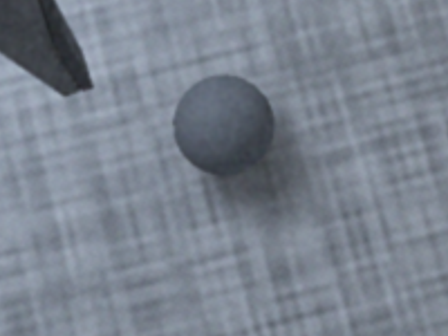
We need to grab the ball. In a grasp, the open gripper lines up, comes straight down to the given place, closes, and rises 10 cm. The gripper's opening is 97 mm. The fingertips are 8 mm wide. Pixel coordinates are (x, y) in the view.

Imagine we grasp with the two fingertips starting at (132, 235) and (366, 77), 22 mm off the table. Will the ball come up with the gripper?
No
